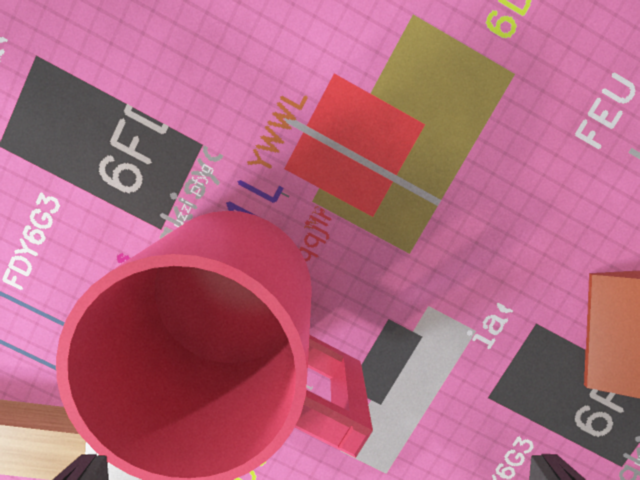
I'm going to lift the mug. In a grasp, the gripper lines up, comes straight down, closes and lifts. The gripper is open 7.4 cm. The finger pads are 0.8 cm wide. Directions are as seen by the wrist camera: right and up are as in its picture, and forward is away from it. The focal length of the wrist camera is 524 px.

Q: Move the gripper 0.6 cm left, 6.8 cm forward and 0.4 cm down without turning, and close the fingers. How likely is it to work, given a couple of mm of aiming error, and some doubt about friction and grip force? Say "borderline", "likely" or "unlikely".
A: borderline

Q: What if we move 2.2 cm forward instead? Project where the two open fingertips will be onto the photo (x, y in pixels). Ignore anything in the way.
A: (150, 427) and (487, 427)

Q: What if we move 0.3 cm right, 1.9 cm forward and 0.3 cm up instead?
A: (161, 418) and (508, 418)

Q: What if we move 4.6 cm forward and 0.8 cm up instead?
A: (179, 365) and (459, 365)
